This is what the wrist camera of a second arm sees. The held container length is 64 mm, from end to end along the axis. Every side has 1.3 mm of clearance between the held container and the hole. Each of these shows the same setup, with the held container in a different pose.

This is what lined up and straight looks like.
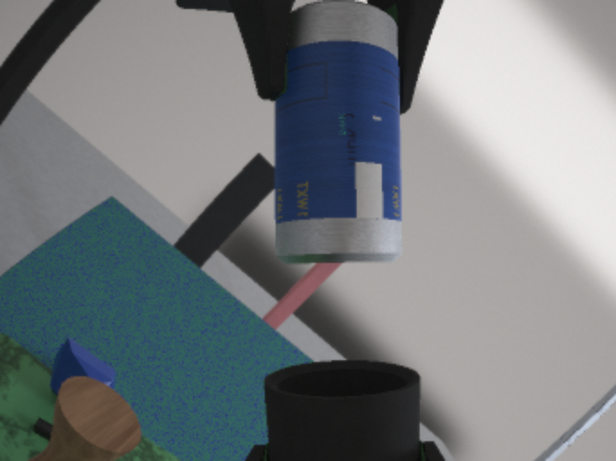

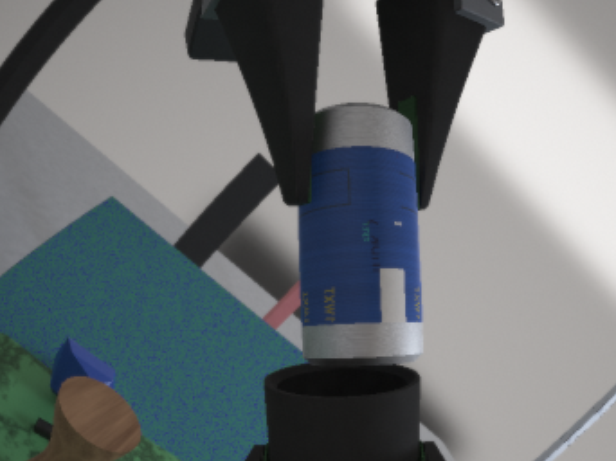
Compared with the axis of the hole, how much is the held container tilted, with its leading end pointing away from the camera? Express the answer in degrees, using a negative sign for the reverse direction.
-8.5
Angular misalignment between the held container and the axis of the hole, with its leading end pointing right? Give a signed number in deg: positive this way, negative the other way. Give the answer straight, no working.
1.1
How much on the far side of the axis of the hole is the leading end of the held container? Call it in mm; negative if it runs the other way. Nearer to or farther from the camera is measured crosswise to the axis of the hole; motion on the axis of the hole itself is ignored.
1.3
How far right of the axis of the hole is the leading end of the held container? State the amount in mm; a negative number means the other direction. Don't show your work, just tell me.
5.5

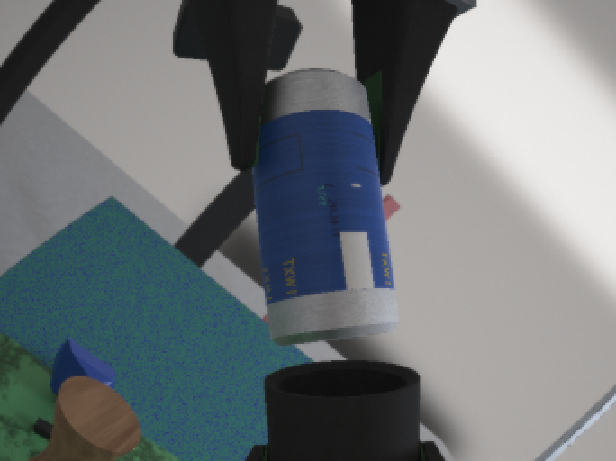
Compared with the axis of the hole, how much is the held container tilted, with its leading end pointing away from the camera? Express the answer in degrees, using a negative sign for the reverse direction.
-9.8
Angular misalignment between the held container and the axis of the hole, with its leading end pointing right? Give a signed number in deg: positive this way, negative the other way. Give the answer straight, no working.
5.8
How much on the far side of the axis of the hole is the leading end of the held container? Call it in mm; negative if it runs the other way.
-5.9
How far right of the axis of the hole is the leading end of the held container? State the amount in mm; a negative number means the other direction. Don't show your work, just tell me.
-1.2

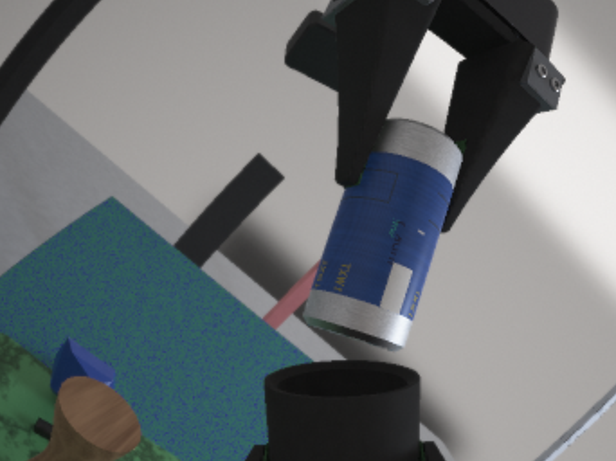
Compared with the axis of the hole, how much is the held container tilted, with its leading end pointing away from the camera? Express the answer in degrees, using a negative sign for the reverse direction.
-10.1
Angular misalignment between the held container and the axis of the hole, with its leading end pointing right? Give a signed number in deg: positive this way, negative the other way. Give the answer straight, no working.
-18.8
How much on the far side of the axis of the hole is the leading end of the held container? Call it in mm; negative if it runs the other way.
17.8
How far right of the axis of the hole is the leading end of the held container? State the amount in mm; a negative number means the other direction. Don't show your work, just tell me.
2.7
